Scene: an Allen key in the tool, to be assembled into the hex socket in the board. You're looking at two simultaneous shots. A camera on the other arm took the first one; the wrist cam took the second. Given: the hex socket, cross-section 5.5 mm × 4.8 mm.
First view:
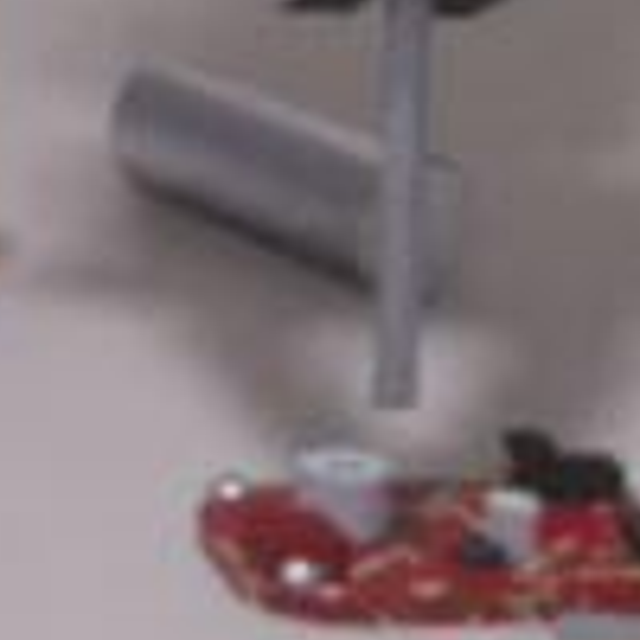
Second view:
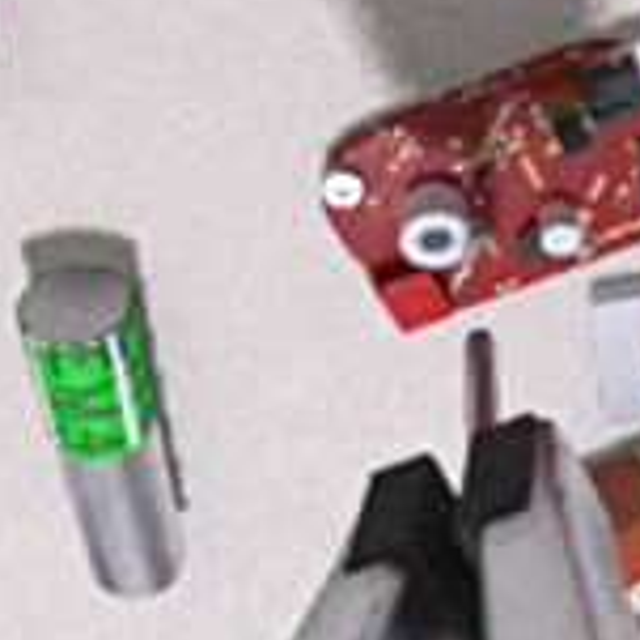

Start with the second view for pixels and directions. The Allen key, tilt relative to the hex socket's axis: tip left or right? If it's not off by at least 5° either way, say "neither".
neither

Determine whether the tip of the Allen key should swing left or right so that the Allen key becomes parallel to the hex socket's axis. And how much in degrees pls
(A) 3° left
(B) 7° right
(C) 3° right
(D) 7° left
A

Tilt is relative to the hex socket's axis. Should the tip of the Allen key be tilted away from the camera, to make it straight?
No

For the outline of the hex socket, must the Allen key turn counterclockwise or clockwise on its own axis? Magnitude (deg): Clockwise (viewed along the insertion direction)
Unclear from this view: somewhere between 26° clockwise and 15° counterclockwise. I'd look again from closer, or from another side.

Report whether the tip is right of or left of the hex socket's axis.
right

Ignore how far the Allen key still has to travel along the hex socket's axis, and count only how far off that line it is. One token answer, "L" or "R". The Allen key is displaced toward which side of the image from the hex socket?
R

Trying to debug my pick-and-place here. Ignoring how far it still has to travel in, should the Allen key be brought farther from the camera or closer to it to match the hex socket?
Closer

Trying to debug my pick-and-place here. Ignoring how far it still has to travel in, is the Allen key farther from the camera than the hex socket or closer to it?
Farther
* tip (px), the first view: [394, 410]
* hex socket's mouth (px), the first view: [346, 465]
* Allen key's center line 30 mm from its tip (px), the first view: [405, 95]
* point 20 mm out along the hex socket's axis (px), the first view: [361, 273]
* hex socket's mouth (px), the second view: [436, 240]
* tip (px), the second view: [480, 339]
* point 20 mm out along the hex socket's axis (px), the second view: [446, 342]
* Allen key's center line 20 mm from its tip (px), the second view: [483, 418]
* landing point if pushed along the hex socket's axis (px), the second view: [474, 294]
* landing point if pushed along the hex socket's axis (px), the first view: [386, 500]
